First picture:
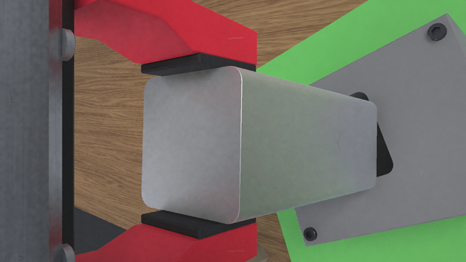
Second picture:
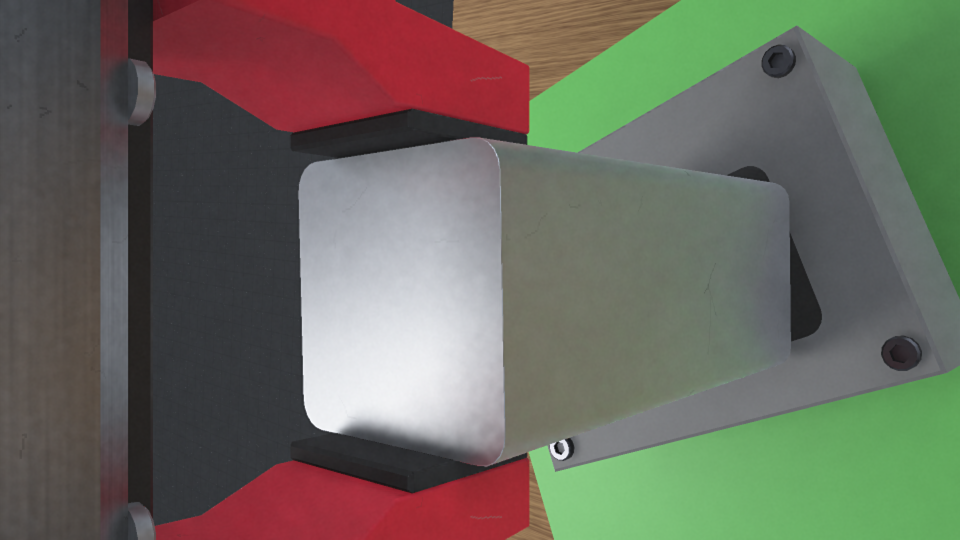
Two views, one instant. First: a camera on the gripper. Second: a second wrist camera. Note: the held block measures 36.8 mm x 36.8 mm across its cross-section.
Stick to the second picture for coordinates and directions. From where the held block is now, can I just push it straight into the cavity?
Not yet. Twist the held block 21° counterclockwise, as seen from its back end. Then push it straight in.
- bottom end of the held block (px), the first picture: [334, 144]
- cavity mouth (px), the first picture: [340, 143]
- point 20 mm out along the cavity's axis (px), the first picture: [319, 144]
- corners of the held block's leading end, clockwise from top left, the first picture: [298, 104], [377, 100], [376, 190], [297, 181]
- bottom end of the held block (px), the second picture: [701, 274]
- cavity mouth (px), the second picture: [711, 274]
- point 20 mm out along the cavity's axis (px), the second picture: [668, 275]
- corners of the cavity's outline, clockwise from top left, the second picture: [614, 229], [760, 158], [829, 329], [666, 380]
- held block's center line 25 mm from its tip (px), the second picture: [643, 278]
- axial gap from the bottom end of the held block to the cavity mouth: 6 mm
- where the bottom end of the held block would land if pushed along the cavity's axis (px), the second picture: [712, 274]
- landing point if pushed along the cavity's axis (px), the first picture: [339, 143]
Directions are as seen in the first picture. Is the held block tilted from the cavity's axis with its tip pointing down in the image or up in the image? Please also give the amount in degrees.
1° down
